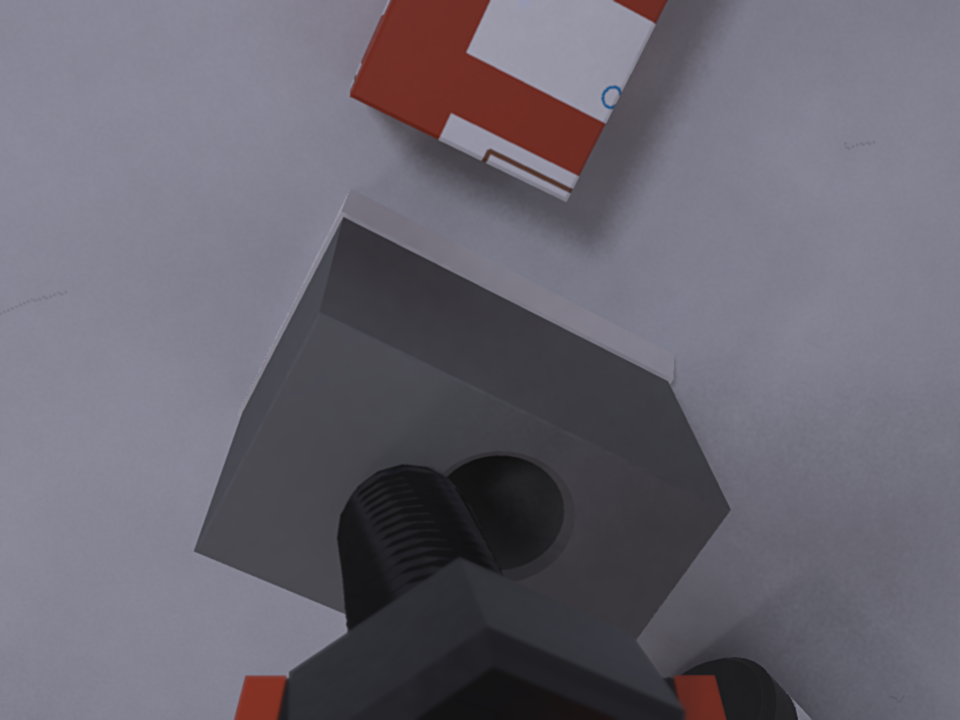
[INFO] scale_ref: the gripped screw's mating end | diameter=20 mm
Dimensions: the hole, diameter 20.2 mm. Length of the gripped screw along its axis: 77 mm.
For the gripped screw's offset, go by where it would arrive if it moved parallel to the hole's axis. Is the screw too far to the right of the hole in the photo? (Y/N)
N

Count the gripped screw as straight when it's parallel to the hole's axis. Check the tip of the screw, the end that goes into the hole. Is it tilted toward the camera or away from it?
Away from it

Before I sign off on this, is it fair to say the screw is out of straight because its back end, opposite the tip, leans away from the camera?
No

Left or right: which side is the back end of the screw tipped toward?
Right

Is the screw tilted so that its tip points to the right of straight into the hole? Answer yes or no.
no

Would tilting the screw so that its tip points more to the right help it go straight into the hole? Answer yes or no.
yes

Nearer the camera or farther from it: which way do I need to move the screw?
Farther from it.
